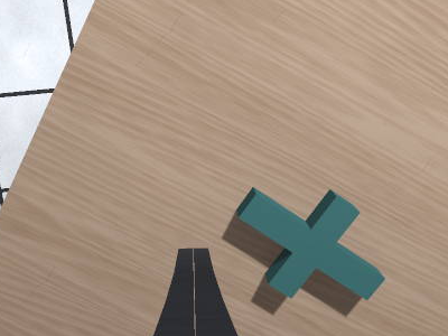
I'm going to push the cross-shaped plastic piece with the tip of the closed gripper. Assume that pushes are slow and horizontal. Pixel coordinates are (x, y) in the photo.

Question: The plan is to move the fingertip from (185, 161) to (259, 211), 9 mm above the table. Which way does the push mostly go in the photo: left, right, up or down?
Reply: right

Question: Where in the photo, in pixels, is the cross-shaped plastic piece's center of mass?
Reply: (310, 244)

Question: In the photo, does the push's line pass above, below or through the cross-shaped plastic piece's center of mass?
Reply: Through it

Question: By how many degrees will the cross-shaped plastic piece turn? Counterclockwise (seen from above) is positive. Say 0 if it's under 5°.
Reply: 0
